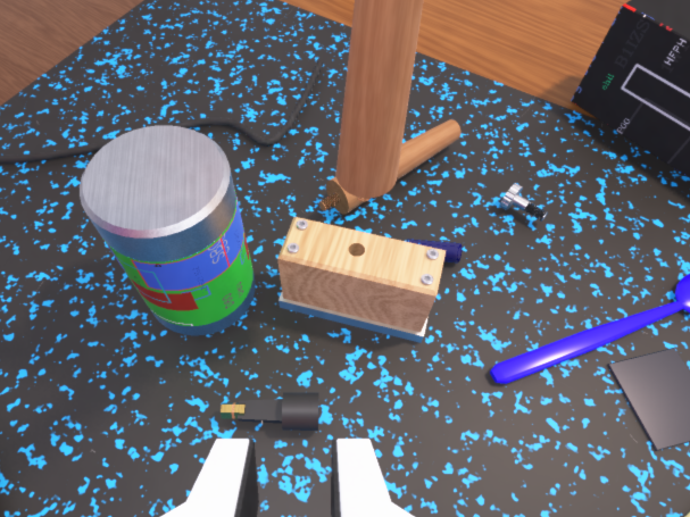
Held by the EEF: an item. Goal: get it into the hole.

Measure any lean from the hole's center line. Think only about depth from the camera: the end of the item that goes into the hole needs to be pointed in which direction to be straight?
Toward the camera
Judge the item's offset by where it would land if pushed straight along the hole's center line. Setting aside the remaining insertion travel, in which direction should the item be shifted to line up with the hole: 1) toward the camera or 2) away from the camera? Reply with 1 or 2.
2
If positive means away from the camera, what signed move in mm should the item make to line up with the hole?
+5.7 mm
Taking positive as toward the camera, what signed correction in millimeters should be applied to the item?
-5.7 mm
